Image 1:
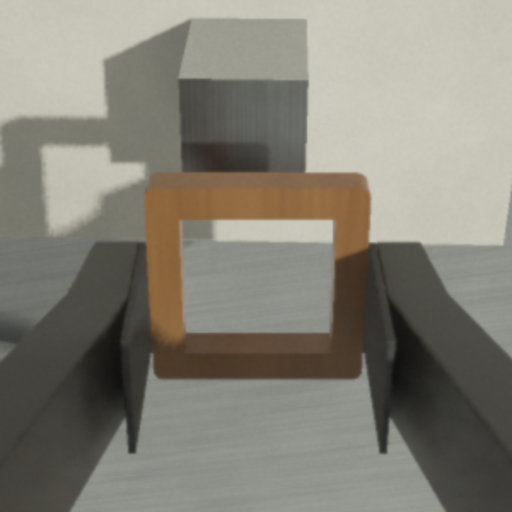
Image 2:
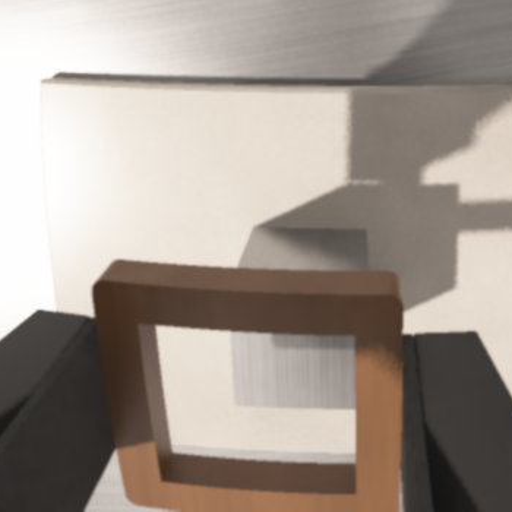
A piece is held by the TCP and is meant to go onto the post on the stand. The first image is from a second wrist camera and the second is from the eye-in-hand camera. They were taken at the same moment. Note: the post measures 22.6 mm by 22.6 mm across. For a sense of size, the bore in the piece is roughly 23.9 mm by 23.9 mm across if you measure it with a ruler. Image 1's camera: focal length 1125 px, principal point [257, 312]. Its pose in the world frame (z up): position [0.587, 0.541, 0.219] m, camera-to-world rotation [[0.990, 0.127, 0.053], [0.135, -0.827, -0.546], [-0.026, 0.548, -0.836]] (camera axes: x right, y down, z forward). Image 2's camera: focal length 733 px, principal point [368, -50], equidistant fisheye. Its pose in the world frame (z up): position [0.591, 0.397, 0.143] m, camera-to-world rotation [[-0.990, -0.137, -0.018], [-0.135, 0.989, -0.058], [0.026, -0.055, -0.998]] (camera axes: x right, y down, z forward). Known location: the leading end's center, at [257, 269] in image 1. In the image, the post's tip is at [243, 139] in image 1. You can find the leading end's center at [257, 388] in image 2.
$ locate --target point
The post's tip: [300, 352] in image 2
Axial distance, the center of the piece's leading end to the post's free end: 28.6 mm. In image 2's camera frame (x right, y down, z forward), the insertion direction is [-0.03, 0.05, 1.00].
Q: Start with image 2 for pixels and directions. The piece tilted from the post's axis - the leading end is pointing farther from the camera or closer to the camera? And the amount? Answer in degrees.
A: Closer, 3°
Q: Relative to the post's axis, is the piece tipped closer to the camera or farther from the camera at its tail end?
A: Farther
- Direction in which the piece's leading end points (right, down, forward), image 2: [0.00, 0.00, 1.00]
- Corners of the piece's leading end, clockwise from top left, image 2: [108, 256], [401, 269], [397, 491], [139, 475]
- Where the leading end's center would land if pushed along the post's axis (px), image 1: [261, 189]
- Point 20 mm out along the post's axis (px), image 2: [291, 417]
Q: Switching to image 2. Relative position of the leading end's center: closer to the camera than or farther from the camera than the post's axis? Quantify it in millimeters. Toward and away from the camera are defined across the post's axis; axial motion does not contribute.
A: Closer, 9.2 mm
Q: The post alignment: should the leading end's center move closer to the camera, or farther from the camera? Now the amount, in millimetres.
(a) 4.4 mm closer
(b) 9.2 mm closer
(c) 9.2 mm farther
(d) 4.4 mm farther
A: c
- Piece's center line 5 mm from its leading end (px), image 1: [257, 284]
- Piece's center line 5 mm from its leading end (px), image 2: [251, 411]
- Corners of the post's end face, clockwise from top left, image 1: [178, 78], [308, 80], [305, 196], [182, 194]
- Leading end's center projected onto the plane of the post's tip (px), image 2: [278, 298]
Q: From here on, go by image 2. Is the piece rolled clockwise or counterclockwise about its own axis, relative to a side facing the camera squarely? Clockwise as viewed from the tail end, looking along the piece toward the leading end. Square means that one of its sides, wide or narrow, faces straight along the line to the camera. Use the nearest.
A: Counterclockwise
